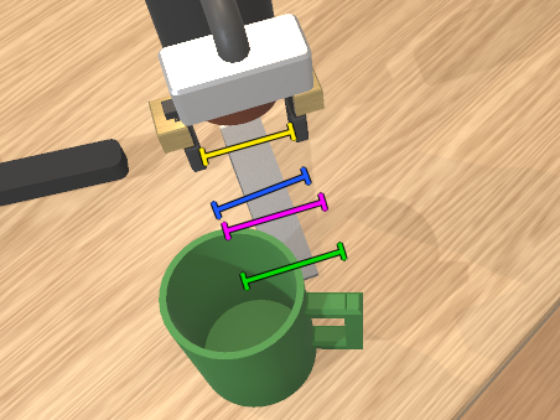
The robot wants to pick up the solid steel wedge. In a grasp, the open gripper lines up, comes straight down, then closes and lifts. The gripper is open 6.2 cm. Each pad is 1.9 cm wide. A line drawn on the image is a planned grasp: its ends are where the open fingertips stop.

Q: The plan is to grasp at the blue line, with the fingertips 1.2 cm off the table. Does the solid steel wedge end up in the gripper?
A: Yes
